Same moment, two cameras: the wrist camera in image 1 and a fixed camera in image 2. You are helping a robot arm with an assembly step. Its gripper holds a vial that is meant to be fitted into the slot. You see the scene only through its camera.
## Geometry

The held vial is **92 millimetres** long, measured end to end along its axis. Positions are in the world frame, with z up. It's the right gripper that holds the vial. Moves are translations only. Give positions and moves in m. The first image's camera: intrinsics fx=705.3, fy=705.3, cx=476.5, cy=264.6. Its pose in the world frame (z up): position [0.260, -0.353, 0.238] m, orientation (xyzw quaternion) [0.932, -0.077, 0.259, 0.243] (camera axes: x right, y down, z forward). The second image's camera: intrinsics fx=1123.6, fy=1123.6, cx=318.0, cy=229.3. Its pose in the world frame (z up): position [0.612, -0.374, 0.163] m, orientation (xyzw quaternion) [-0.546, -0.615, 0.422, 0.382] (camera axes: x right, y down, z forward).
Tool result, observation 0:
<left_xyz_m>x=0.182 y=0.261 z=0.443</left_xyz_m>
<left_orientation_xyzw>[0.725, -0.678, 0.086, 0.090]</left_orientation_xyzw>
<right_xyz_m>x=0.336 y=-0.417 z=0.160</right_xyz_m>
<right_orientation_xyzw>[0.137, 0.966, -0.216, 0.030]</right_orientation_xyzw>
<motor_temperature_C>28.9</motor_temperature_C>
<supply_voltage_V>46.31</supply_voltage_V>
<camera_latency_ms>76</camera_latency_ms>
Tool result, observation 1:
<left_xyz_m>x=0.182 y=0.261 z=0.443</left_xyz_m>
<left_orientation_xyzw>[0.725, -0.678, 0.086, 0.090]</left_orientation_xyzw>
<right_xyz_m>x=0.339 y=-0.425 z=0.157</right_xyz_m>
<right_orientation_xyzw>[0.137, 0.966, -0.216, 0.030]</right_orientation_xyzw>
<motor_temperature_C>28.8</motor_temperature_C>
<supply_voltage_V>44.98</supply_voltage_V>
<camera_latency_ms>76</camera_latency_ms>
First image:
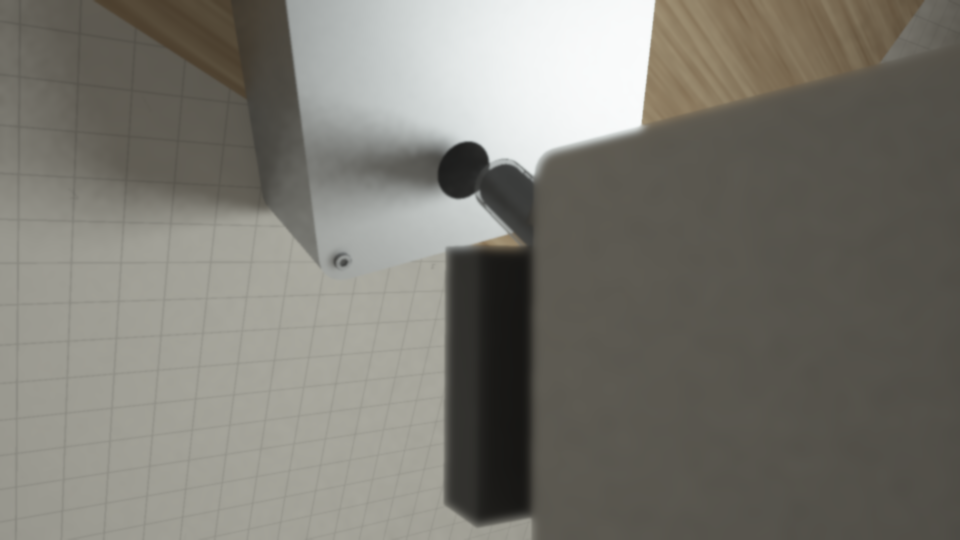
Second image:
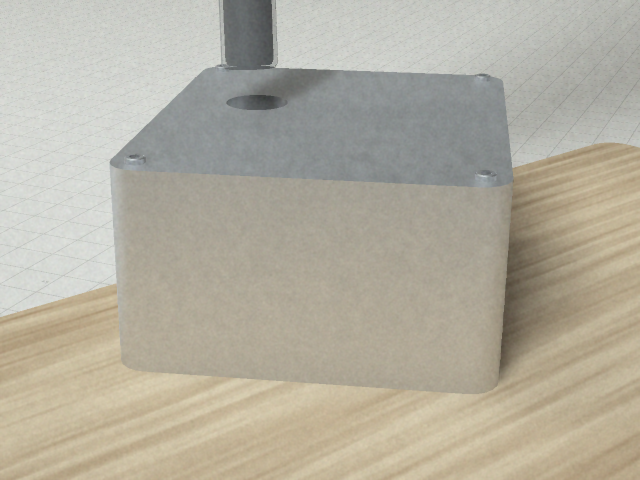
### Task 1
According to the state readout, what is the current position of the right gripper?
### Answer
x=0.339 y=-0.425 z=0.157

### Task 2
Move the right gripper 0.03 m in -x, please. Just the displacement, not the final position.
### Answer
x=-0.030 y=0.000 z=0.000

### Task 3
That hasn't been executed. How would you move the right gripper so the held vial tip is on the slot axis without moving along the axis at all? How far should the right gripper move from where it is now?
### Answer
x=-0.004 y=0.001 z=0.000

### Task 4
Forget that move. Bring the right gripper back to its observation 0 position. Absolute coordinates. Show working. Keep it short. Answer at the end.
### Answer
Now at x=0.339 y=-0.425 z=0.157
Move by x=-0.003 y=0.008 z=0.003
x: 0.339 - 0.003 = 0.336
y: -0.425 + 0.008 = -0.417
z: 0.157 + 0.003 = 0.160
So: x=0.336 y=-0.417 z=0.160
